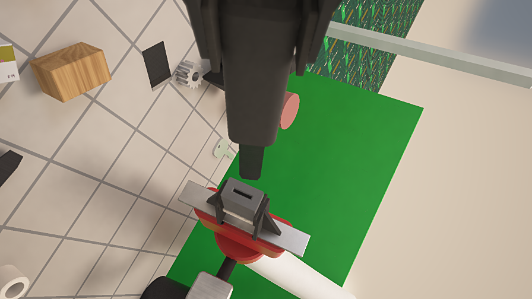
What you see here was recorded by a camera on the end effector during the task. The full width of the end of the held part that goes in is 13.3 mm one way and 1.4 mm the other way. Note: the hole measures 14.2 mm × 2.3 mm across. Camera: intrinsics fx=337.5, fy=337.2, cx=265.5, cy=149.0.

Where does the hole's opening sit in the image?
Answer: (242, 193)

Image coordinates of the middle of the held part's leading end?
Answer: (249, 179)

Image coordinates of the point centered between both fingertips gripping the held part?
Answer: (258, 46)

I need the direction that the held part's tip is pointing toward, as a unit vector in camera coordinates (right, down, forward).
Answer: [-0.07, 0.42, 0.91]

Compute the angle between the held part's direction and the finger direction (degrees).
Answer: 3°

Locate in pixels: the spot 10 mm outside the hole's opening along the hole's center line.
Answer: (242, 189)

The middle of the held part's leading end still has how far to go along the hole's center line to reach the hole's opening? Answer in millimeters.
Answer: Hard to tell from this far: probably 9 to 34 mm. A closer look would help.

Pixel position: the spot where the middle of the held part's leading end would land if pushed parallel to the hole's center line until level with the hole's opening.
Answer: (249, 189)

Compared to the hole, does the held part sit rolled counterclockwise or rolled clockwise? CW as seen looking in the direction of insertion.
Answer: Counterclockwise

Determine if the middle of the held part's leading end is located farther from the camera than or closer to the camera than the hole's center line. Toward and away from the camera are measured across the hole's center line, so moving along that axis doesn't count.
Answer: Farther

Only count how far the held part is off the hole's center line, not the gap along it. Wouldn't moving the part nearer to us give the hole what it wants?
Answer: Yes

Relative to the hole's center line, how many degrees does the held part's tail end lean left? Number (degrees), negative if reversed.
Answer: -1

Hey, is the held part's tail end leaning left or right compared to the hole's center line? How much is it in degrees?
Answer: Right, 1°

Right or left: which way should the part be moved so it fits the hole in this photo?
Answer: left

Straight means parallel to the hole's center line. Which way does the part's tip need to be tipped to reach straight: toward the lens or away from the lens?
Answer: Away from the lens, by 2°.

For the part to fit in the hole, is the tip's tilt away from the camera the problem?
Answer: No

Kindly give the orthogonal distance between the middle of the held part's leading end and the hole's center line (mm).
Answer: 6 mm
